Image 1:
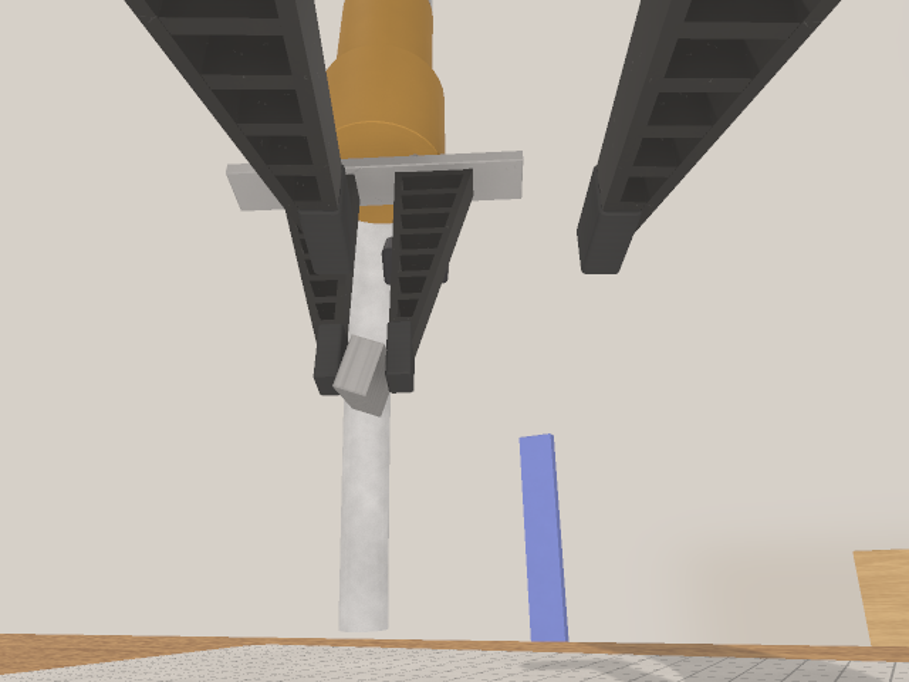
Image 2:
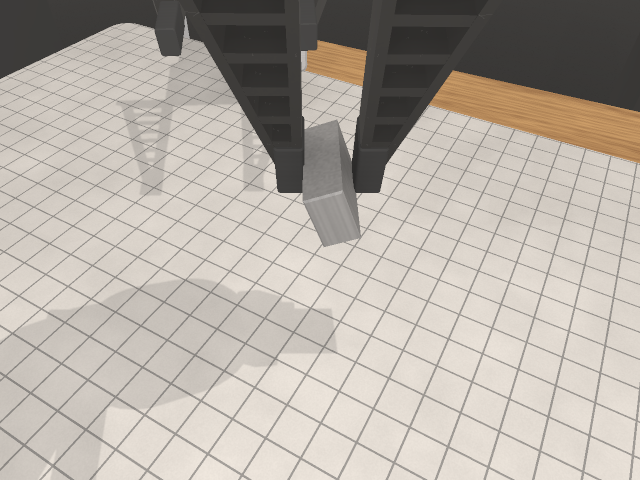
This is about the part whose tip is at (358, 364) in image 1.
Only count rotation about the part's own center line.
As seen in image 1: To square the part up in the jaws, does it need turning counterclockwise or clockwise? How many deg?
counterclockwise, 19°

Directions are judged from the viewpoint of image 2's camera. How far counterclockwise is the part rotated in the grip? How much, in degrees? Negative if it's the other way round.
+19

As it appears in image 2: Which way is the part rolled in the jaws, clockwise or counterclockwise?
counterclockwise
